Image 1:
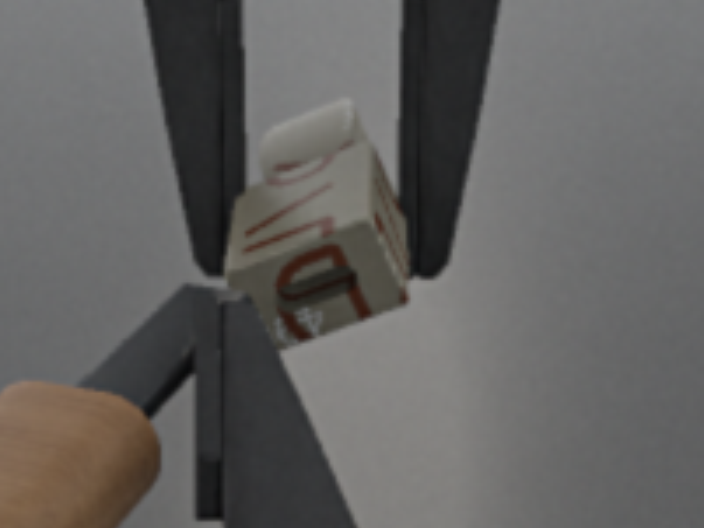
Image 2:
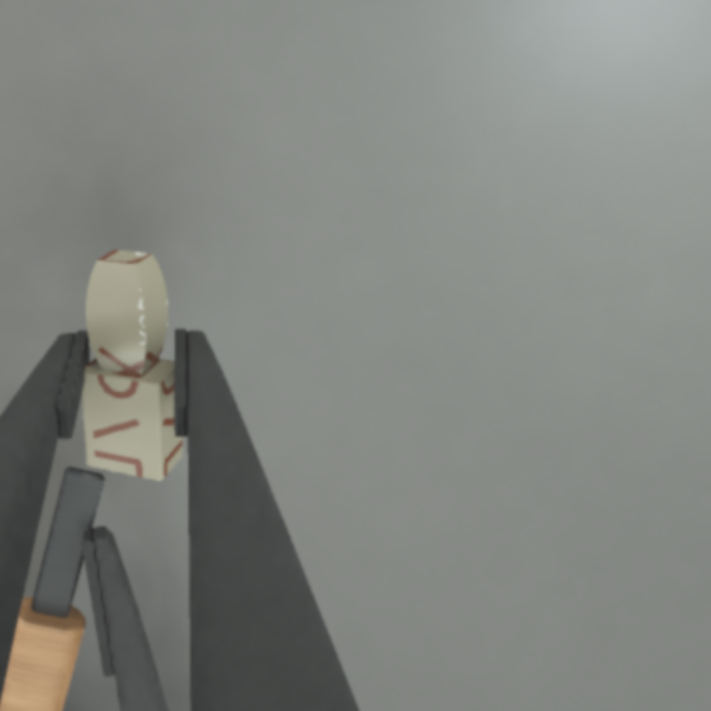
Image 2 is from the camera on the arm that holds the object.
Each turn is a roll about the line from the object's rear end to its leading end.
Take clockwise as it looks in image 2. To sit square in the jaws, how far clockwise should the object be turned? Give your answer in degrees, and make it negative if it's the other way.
-23
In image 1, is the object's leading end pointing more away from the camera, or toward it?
toward
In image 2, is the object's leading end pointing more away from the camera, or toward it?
away
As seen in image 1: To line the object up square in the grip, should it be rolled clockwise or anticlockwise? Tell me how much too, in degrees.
clockwise, 23°
